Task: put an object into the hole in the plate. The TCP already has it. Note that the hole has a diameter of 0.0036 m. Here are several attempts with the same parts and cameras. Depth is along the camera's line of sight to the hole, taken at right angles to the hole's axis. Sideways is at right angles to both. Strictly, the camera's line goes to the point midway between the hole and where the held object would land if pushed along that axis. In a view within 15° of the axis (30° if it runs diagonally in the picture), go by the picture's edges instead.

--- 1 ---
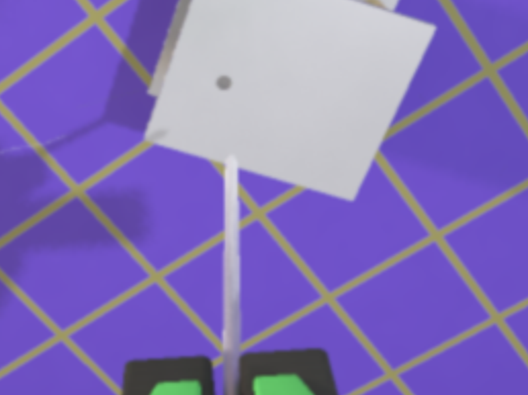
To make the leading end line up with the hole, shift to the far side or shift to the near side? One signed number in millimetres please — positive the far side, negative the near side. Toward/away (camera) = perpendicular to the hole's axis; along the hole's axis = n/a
-3.4
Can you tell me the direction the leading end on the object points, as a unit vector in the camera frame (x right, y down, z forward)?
[0.08, -0.34, 0.94]

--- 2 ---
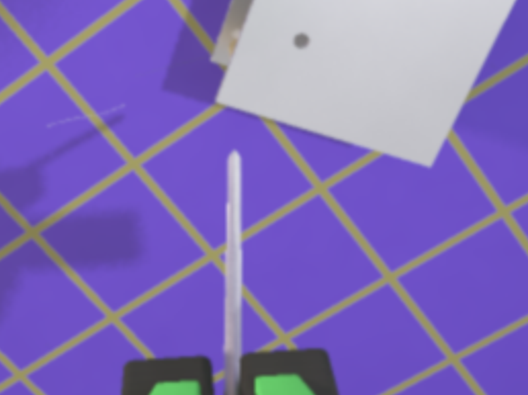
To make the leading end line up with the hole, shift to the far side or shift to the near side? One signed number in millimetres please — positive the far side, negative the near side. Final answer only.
-8.1
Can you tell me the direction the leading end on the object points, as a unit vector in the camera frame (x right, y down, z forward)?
[0.09, -0.36, 0.93]

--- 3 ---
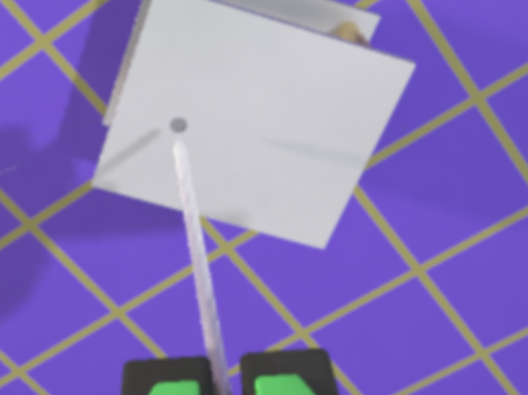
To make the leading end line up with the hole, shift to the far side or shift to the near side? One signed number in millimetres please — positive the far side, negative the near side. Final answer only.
1.4
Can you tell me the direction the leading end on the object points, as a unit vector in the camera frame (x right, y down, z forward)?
[-0.07, -0.40, 0.91]

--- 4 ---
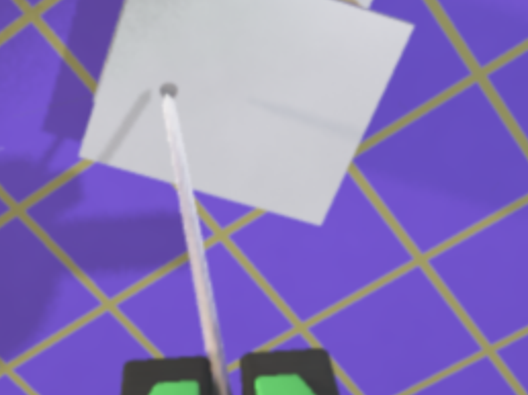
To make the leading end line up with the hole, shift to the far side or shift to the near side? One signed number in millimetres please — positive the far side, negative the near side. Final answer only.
2.5
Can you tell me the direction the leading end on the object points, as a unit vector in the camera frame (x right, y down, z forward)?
[-0.11, -0.55, 0.83]

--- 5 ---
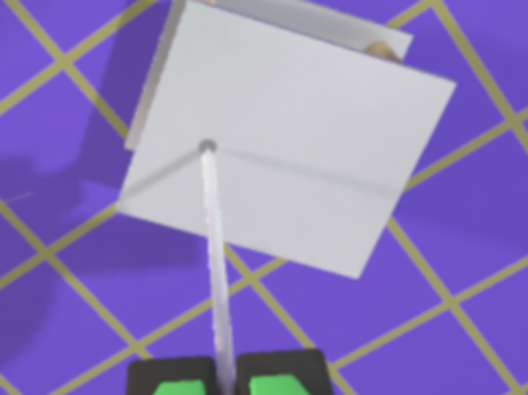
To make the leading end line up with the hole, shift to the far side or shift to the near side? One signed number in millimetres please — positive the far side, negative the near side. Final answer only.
0.0
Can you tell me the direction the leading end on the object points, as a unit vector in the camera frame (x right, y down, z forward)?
[0.01, -0.36, 0.93]

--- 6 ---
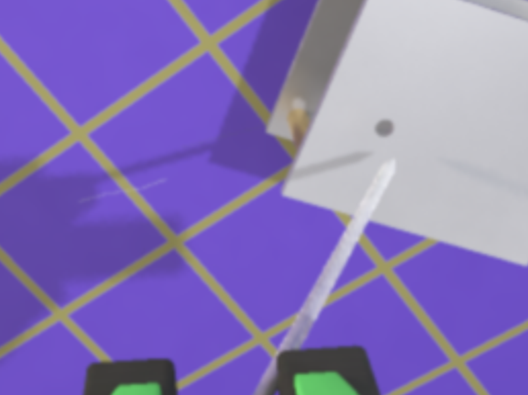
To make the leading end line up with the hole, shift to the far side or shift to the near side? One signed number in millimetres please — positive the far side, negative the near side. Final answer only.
-3.4
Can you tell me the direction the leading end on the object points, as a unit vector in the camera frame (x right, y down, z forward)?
[0.49, -0.34, 0.80]

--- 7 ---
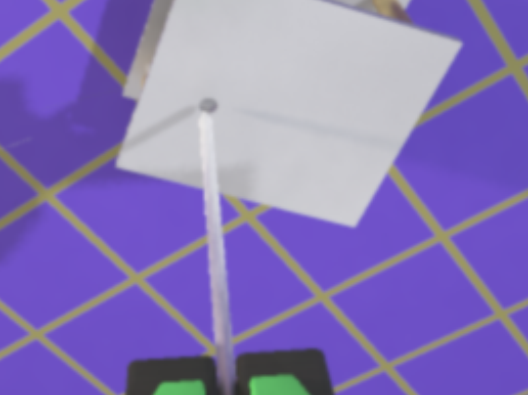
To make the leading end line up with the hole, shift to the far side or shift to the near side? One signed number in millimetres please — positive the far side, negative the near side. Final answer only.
0.8
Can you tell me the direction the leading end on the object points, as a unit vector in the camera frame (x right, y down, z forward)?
[0.00, -0.49, 0.87]
